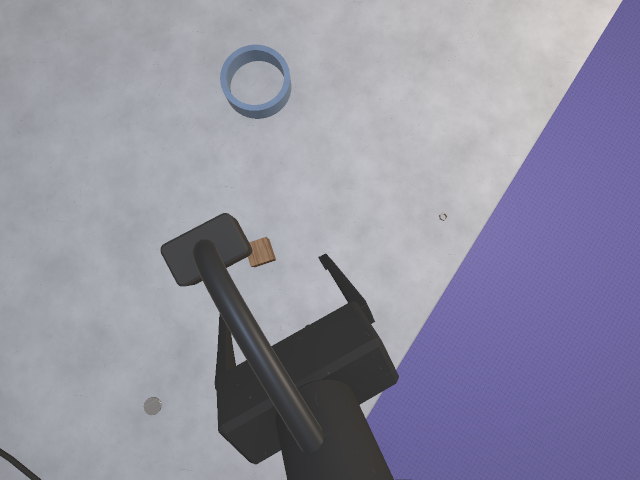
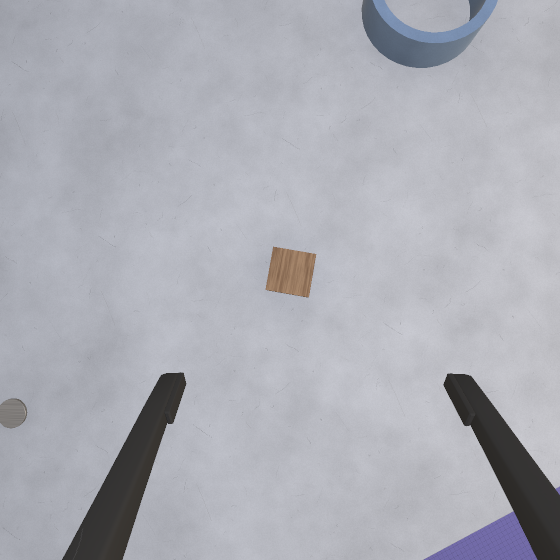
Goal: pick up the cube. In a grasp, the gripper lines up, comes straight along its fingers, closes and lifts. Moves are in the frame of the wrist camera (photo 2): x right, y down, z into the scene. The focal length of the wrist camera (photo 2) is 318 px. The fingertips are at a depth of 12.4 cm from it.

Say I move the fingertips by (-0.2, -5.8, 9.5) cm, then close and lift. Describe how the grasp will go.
It's held firmly, and lifts cleanly.

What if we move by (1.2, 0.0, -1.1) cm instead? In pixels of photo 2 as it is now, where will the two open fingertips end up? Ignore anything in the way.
(211, 386) and (495, 387)

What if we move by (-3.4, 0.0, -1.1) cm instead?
(81, 386) and (363, 387)

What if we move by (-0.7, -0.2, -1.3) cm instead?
(153, 381) and (442, 383)

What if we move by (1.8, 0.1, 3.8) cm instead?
(242, 357) and (440, 357)

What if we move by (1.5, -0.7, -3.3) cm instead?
(204, 389) and (558, 390)

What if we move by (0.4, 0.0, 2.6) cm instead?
(209, 360) and (424, 361)
